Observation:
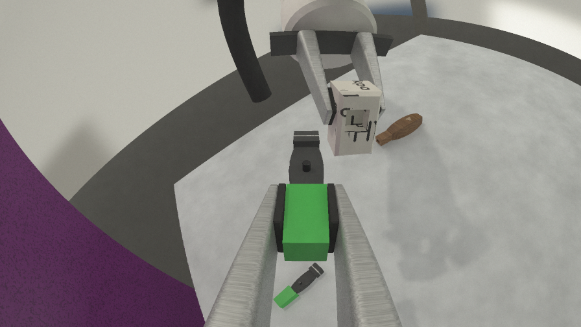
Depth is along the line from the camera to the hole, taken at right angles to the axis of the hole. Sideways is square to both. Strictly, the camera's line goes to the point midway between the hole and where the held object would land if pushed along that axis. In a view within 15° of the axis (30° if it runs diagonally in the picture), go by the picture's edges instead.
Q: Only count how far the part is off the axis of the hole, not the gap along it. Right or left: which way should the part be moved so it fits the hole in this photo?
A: right

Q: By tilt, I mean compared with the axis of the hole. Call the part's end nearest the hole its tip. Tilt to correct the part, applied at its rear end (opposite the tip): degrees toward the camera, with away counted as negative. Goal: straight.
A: -5.8°

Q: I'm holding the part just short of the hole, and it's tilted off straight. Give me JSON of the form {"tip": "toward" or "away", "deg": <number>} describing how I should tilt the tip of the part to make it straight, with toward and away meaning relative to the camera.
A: {"tip": "toward", "deg": 5.8}

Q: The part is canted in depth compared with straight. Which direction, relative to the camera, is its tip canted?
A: Away from the camera

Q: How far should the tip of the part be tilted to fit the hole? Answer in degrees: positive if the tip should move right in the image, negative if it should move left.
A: -6.1°

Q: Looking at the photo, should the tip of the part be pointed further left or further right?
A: It should be pointed further left.
